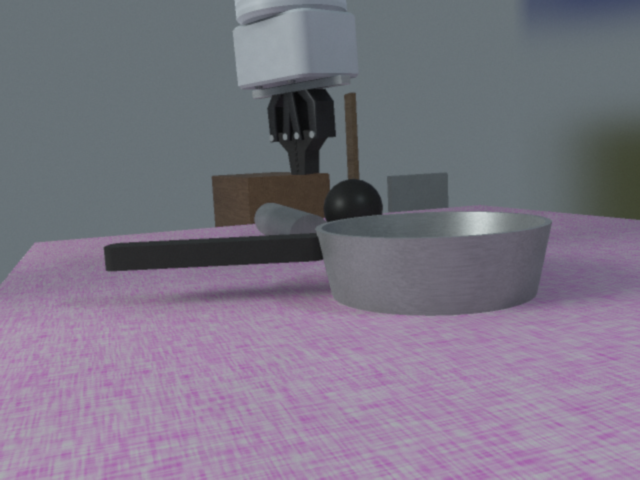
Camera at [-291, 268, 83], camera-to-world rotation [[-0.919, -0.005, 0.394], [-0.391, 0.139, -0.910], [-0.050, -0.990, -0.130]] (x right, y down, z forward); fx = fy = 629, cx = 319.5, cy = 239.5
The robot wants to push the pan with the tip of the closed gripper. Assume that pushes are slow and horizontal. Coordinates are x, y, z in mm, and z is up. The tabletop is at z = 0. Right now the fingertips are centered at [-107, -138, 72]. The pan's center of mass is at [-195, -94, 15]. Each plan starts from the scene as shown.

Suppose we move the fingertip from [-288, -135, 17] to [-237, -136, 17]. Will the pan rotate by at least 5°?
Yes.

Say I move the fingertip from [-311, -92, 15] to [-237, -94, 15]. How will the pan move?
It slides along with almost no turn.

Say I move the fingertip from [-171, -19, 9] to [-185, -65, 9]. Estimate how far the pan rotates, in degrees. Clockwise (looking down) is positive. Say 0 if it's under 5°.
0

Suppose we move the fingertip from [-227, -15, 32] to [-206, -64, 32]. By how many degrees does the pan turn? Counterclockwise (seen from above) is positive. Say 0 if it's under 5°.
0
